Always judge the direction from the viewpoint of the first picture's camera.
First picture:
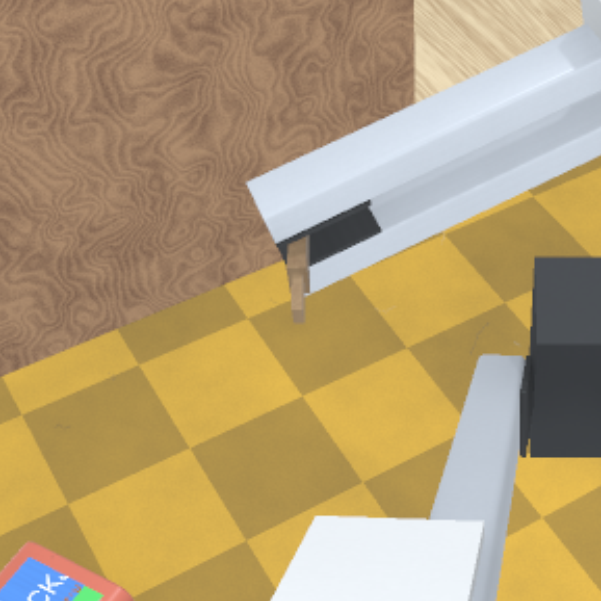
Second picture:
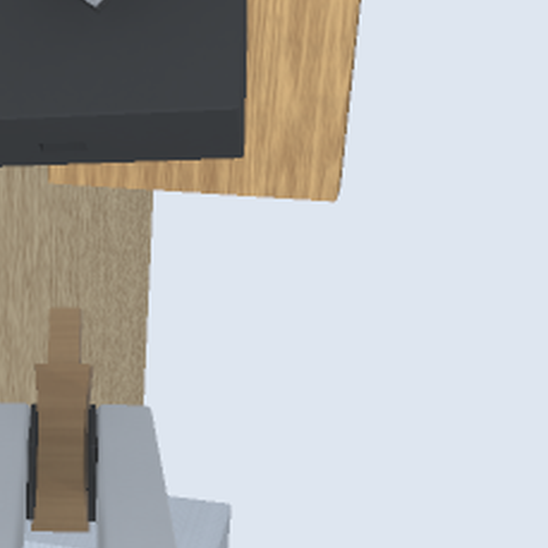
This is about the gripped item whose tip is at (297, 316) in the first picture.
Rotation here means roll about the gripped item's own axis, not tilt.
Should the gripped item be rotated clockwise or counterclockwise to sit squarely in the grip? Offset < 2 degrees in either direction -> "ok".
counterclockwise
